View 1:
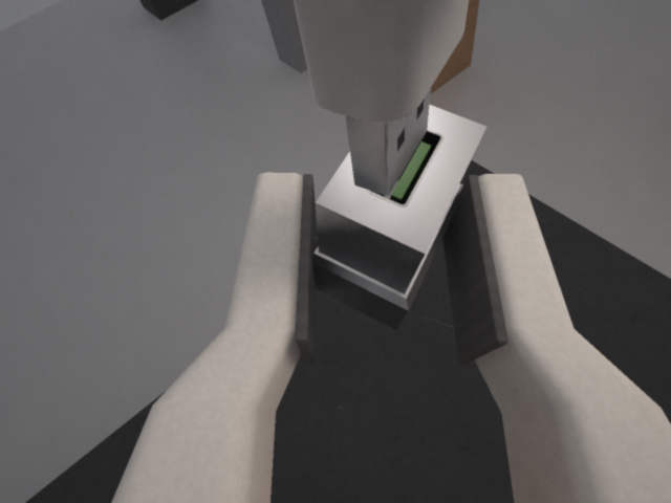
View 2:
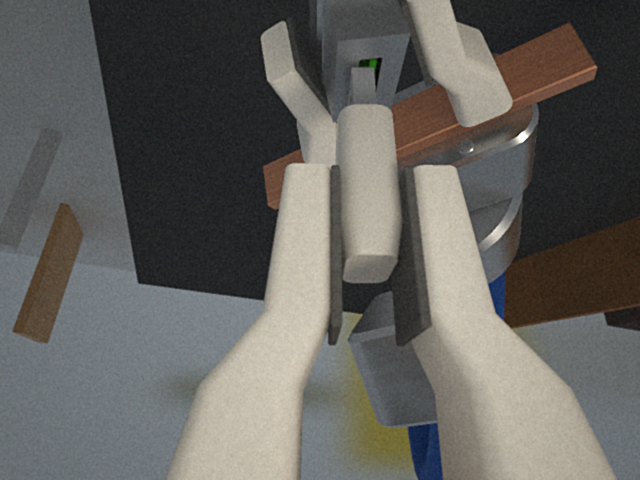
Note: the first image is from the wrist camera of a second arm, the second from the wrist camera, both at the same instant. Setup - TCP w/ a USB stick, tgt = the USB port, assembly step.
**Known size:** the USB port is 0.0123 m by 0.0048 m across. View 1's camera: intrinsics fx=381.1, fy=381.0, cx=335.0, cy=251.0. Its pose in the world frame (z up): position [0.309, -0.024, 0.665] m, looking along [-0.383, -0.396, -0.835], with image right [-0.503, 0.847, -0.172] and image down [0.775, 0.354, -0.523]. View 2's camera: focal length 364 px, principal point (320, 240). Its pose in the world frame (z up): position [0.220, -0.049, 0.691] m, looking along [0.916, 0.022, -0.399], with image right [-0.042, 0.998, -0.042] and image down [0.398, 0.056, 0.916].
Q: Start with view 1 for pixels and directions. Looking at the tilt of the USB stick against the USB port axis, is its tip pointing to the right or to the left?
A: right

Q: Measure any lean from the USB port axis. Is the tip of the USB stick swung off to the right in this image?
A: Yes.

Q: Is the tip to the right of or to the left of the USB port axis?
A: left

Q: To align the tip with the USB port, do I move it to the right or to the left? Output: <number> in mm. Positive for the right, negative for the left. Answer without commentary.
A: 1.9

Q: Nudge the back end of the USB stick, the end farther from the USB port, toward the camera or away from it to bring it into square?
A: Toward the camera

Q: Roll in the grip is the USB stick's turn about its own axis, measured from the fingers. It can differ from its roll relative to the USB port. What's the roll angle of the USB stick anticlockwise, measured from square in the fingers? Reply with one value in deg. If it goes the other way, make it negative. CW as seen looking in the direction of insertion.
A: 0

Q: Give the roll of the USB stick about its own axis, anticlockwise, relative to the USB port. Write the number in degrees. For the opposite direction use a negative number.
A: 0

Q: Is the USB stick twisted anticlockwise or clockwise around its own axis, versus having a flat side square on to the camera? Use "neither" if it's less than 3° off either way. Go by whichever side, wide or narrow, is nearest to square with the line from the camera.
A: clockwise

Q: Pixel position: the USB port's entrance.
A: (406, 162)

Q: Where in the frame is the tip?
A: (392, 157)

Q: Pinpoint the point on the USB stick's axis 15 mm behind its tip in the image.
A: (390, 33)

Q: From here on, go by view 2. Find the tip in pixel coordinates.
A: (359, 90)

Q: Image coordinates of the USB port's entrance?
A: (367, 83)

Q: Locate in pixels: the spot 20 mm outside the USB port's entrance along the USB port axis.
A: (390, 160)

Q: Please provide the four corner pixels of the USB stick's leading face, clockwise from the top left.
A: (351, 66), (374, 66), (366, 111), (347, 111)

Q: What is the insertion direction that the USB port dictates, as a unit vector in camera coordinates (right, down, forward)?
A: [-0.17, -0.90, 0.40]

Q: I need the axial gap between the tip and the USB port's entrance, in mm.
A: 0.9 mm

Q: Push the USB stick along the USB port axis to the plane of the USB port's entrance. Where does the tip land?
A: (358, 87)

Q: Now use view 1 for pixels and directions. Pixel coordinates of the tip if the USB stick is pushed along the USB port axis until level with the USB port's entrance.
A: (391, 162)

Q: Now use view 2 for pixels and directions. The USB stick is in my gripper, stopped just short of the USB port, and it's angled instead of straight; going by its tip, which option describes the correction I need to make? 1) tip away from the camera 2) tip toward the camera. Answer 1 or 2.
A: 2

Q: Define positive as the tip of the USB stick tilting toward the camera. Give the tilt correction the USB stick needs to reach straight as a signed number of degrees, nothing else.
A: 4
